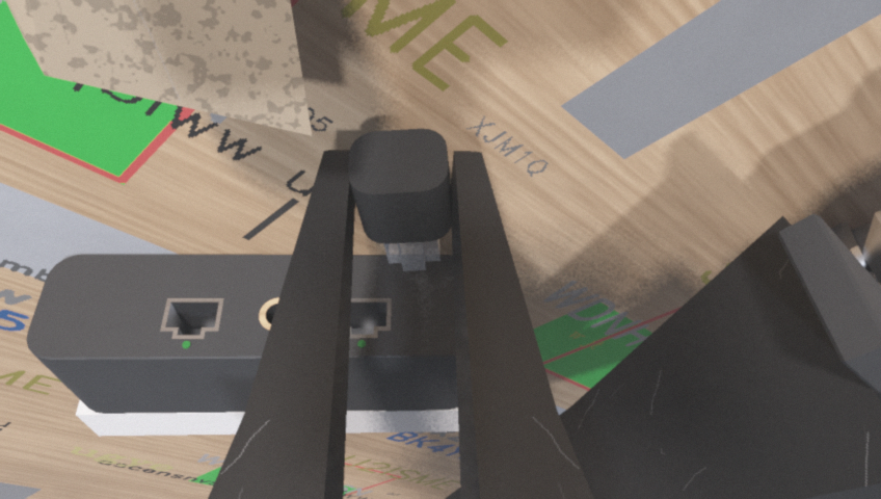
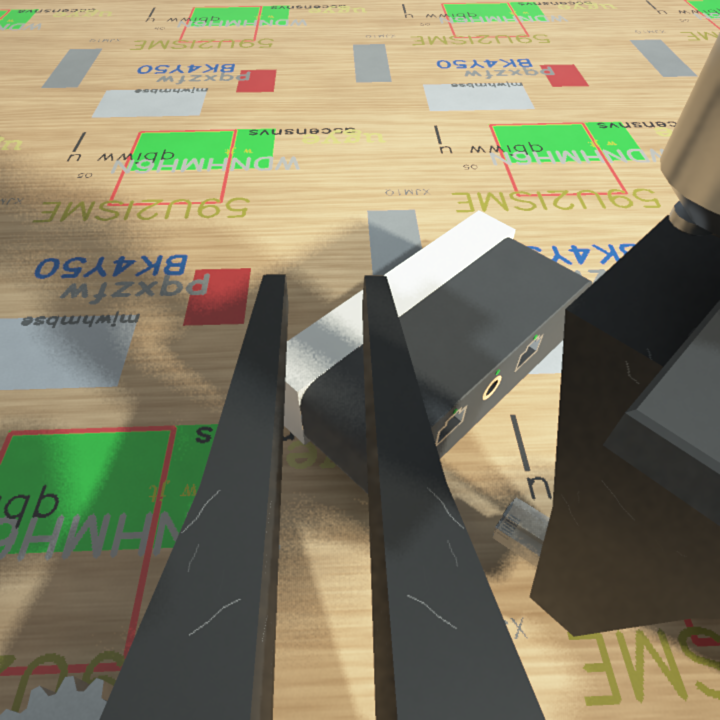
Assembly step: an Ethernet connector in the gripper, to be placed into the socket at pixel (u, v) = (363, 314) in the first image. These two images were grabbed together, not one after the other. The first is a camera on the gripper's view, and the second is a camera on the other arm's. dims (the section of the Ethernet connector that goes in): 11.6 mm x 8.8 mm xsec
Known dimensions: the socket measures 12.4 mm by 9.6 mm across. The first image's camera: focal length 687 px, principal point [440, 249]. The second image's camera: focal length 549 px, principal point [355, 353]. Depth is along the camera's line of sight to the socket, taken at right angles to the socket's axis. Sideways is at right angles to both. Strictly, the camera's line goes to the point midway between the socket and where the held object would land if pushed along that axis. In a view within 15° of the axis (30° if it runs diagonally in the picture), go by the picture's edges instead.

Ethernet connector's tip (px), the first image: [414, 249]
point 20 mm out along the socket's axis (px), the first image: [359, 273]
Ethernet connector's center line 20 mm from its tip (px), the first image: [405, 200]
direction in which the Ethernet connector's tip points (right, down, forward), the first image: [0.06, 0.50, 0.86]
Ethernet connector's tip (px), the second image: [503, 517]
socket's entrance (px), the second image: [450, 426]
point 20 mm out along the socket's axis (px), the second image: [502, 466]
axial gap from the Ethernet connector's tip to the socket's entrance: 29.9 mm
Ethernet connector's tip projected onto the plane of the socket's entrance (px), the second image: [424, 451]
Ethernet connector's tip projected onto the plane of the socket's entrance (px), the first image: [412, 313]
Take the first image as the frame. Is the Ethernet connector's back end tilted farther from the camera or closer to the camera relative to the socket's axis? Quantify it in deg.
3° closer
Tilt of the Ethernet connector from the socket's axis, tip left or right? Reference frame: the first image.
right
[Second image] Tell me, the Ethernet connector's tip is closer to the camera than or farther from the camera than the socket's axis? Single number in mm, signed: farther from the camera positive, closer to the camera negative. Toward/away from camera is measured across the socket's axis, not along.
-6.1
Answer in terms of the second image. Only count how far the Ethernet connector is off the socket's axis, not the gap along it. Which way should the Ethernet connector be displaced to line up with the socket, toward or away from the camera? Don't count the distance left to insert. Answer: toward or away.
away
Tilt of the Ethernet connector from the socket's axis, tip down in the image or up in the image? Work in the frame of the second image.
down
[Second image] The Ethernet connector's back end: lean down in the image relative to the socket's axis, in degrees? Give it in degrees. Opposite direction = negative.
-7
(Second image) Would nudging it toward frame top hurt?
No
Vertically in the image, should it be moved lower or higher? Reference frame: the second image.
Higher
